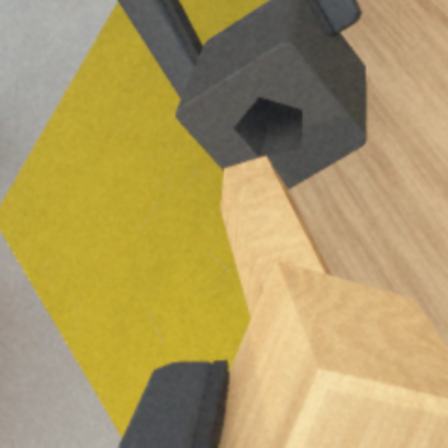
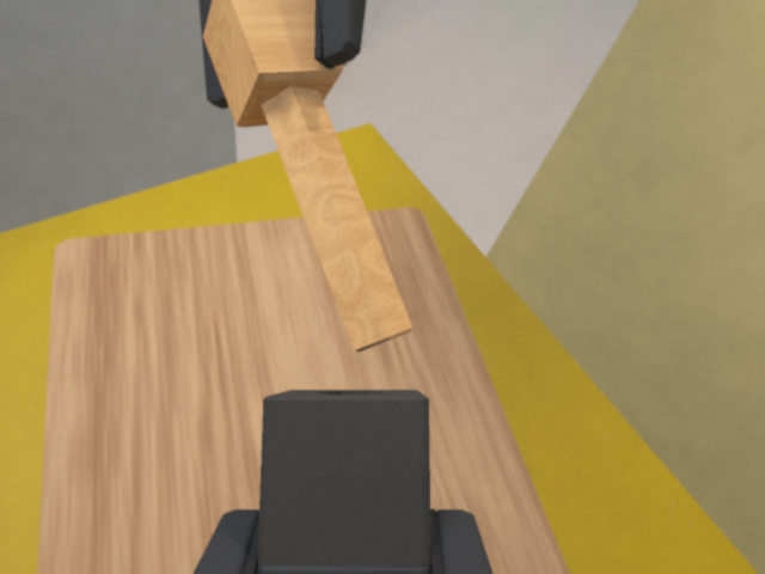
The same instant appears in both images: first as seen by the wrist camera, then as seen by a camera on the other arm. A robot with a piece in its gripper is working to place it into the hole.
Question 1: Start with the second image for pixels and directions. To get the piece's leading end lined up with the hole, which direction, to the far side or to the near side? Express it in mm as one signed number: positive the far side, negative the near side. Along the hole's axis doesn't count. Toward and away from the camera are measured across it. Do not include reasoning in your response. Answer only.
-3.4
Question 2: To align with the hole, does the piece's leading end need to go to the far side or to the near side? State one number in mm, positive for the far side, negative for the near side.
-3.4
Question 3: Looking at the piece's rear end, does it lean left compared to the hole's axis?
Yes
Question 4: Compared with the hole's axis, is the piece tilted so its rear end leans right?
No
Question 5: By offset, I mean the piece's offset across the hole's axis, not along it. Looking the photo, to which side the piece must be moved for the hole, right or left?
Left
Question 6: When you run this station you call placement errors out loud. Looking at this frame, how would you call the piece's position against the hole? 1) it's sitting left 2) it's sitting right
2
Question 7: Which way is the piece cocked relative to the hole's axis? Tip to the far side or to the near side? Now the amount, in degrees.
Far side, 2 degrees
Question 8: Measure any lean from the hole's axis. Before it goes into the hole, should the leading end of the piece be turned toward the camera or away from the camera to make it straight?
toward
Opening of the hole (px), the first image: (271, 128)
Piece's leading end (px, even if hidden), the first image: (251, 187)
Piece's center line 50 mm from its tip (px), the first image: (314, 344)
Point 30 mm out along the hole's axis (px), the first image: (249, 238)
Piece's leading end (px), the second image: (383, 342)
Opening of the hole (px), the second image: (350, 392)
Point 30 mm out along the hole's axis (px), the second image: (352, 228)
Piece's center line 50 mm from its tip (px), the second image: (290, 104)
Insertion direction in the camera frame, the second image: [0.00, 0.99, -0.15]
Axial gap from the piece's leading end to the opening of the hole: 9.0 mm
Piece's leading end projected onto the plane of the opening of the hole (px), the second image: (383, 391)
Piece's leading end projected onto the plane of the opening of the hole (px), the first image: (257, 158)
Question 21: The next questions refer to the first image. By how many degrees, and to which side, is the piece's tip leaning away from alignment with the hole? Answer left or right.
12 degrees, left
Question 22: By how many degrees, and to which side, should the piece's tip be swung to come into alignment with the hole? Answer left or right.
12 degrees, right
